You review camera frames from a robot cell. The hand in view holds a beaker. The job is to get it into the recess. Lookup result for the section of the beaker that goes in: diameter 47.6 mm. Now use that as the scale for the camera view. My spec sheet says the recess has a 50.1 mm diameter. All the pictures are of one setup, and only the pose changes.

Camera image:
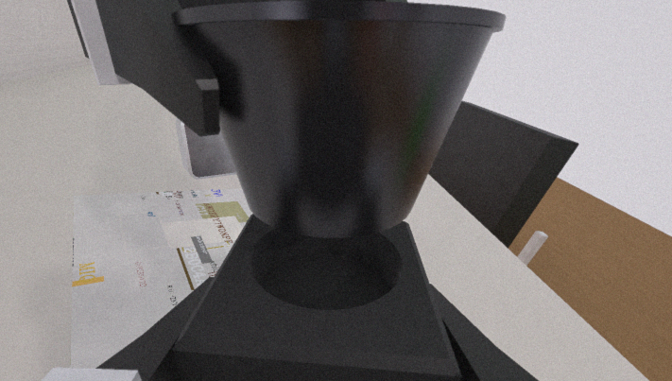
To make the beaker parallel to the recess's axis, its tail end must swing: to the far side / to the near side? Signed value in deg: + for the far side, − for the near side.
0

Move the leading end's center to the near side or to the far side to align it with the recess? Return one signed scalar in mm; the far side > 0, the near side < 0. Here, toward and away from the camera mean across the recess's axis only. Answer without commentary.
0.7

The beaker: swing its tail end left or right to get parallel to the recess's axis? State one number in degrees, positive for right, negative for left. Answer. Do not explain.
0
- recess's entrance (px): (325, 254)
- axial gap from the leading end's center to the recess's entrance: 22.0 mm

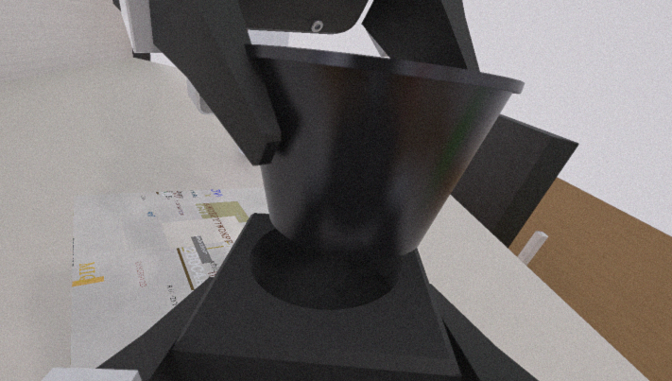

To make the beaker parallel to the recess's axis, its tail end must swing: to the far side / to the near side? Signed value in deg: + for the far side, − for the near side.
-4

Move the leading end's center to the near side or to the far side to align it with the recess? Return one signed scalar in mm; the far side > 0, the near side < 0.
-1.8

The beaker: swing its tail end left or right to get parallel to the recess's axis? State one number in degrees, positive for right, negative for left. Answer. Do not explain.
-6
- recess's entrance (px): (325, 254)
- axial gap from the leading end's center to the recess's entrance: 13.3 mm

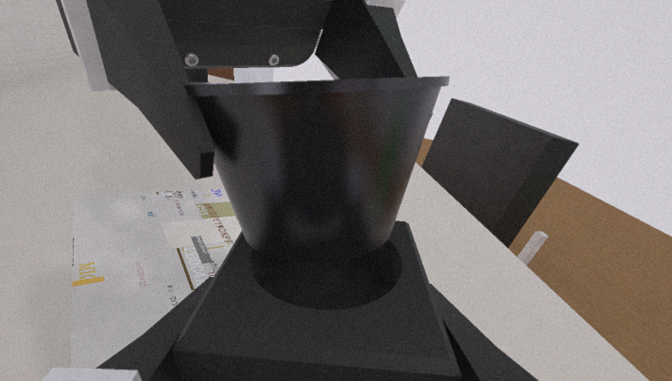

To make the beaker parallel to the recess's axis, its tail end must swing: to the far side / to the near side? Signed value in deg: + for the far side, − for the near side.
-5

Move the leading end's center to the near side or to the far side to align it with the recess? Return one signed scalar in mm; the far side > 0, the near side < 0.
-3.8

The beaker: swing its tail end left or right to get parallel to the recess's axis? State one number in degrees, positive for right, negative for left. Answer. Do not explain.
3
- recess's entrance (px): (325, 254)
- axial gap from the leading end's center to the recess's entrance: 9.2 mm

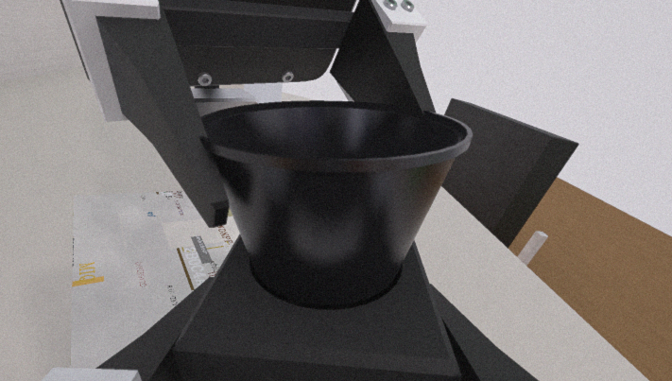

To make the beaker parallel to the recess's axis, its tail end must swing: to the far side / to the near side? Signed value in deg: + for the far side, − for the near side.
0

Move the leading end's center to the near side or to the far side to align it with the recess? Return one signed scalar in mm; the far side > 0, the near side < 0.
0.0

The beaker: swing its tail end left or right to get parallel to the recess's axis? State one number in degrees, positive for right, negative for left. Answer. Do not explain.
0
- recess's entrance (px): (325, 254)
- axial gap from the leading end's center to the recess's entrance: 0.5 mm

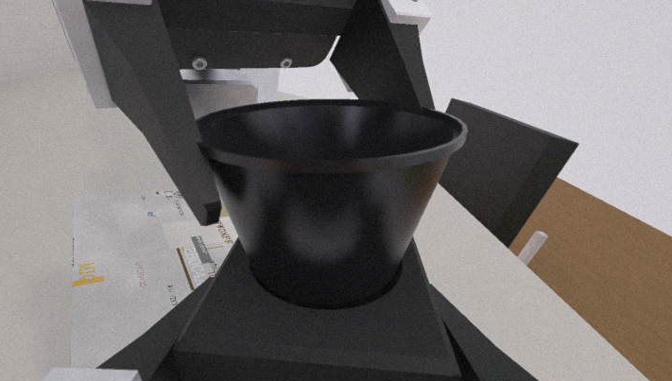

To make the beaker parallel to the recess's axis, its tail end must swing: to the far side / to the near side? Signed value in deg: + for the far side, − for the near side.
1

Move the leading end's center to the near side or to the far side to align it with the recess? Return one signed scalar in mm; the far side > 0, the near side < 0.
-0.2

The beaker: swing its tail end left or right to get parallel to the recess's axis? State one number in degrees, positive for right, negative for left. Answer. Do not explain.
1
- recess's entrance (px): (325, 254)
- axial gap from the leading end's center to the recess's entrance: 0.8 mm
